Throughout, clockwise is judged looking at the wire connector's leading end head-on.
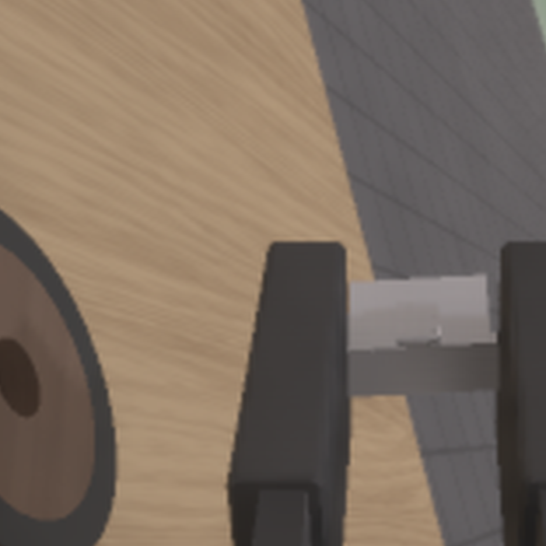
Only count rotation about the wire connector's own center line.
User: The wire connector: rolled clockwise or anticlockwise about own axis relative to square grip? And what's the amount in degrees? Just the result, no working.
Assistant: 3° clockwise
